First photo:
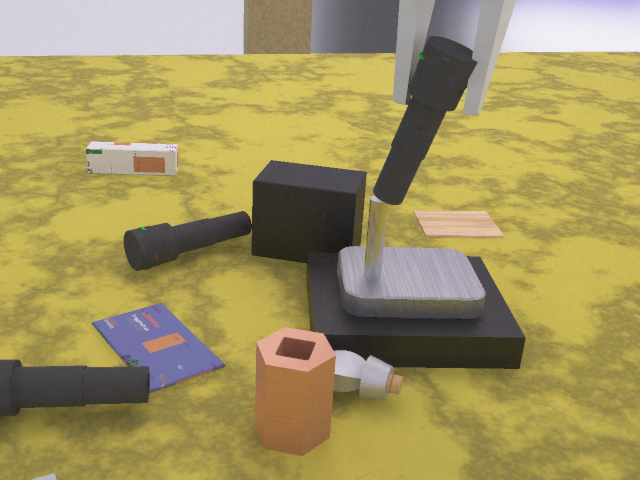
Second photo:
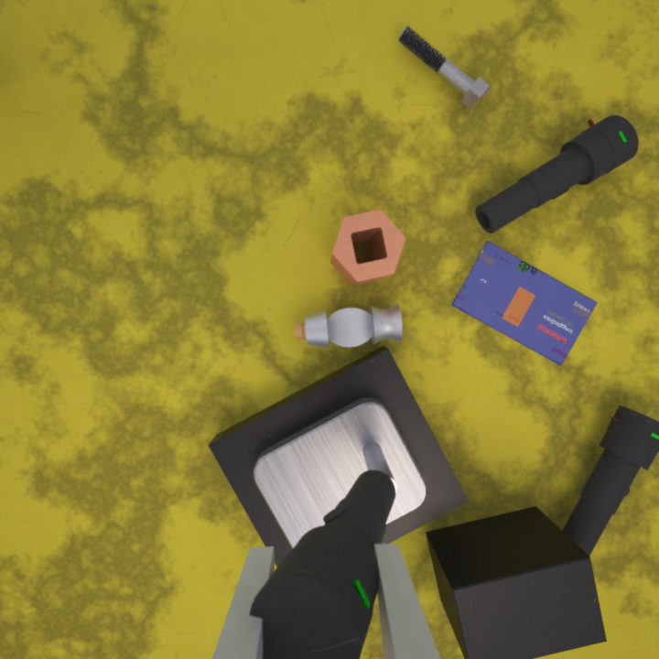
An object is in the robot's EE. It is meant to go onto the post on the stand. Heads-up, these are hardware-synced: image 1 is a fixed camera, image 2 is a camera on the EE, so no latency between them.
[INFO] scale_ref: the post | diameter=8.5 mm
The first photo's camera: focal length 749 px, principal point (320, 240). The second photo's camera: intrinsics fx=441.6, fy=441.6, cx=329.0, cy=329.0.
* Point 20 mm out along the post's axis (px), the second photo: (394, 514)
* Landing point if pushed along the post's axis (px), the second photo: (374, 487)
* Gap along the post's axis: 2.3 mm
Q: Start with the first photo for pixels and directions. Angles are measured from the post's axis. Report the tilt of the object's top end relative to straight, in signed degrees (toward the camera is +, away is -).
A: +7°
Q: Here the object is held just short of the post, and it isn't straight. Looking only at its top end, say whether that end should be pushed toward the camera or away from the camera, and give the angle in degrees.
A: Away from the camera, 7°
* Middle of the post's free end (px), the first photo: (379, 198)
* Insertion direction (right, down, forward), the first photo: [-0.05, 0.91, 0.42]
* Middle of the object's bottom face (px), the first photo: (387, 196)
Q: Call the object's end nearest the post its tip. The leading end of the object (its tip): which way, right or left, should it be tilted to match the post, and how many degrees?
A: Right, 17°
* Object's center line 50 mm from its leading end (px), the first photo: (431, 100)
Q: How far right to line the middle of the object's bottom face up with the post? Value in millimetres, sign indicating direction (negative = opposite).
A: -3.6
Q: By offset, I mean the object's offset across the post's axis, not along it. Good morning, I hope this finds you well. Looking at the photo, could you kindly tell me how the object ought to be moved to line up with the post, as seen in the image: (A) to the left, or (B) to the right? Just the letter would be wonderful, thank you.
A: A
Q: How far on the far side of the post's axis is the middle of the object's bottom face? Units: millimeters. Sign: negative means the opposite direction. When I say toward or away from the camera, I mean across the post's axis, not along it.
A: -1.5
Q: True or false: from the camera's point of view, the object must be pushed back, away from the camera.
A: True
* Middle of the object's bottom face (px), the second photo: (375, 490)
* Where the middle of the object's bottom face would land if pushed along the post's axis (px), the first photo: (387, 200)
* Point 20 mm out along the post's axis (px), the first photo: (383, 157)
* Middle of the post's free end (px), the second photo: (385, 488)
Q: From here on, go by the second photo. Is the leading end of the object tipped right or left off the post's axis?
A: Right
